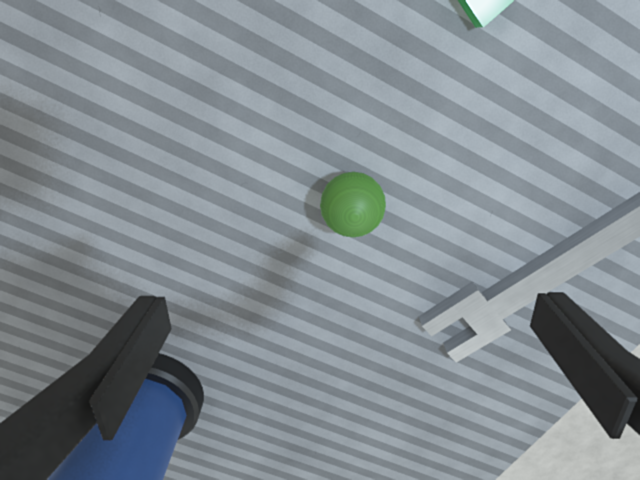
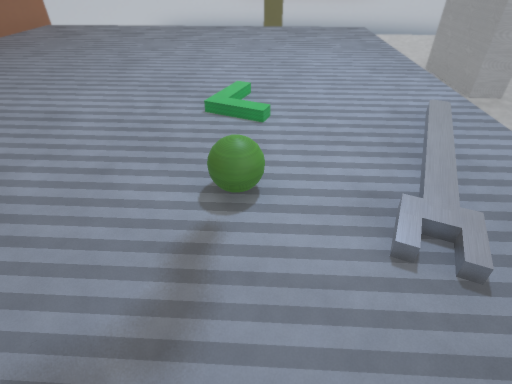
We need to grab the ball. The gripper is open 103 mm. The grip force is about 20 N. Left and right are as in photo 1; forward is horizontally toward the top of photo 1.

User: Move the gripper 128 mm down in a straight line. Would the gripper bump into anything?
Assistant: No.
